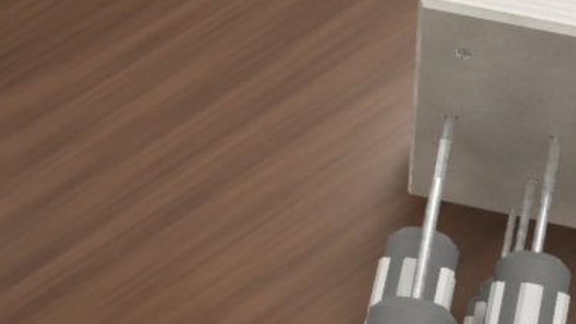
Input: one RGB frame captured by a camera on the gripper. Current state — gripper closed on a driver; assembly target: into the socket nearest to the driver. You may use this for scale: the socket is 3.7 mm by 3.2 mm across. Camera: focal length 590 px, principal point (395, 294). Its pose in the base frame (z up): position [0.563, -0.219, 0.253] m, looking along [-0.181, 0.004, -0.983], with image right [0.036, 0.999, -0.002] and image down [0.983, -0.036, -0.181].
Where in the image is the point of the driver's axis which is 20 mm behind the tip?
(430, 219)
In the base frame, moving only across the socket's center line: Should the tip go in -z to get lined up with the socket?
No
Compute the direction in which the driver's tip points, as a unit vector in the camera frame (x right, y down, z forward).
[0.18, -0.97, 0.18]
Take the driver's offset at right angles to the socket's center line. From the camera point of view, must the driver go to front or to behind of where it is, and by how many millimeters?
To front, 4.4 mm
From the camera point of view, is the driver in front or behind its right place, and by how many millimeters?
Behind, 4.4 mm
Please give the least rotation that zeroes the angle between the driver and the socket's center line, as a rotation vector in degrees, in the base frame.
[0, 0, -2]
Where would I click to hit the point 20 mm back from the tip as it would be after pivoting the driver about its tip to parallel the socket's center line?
(428, 218)
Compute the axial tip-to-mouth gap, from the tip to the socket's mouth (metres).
0.0210 m
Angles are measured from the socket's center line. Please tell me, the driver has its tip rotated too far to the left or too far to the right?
Too far to the left.
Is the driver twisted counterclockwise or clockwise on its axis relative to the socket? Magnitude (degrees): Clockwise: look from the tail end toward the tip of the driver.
Hard to tell from this view: probably between 52° clockwise and 4° clockwise. I'd look again from closer, or from another side.
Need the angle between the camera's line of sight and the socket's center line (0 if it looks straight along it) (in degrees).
57°
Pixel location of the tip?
(444, 141)
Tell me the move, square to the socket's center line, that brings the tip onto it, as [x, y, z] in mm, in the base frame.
[0.0, 0.0, 4.4]
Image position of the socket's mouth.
(463, 53)
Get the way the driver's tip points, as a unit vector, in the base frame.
[-0.98, 0.22, 0.00]
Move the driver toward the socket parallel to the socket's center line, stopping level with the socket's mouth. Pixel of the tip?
(461, 64)
